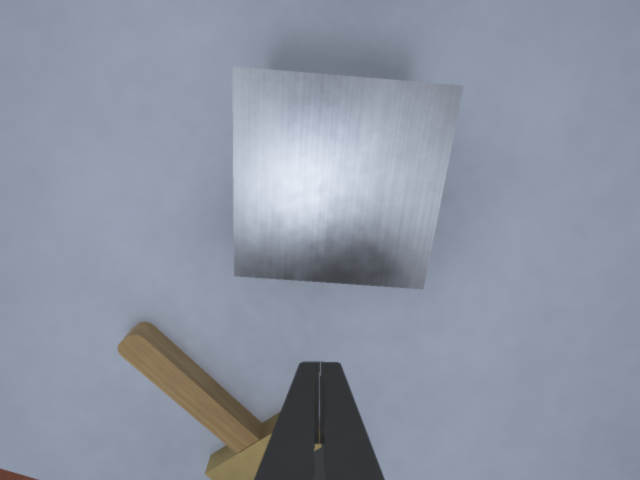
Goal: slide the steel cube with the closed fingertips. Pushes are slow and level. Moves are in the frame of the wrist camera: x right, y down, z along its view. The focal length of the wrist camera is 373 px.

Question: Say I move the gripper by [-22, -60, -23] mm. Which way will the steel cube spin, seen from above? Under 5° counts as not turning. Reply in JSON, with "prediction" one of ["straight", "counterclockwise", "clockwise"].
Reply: {"prediction": "clockwise"}

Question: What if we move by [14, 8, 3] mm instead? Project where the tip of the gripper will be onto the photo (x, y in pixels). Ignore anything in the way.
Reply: [353, 381]

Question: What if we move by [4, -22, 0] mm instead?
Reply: [330, 308]

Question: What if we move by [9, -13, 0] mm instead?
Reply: [343, 332]

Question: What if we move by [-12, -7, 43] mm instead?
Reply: [295, 323]

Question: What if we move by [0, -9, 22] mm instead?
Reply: [320, 328]

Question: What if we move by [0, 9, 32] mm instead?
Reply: [319, 361]
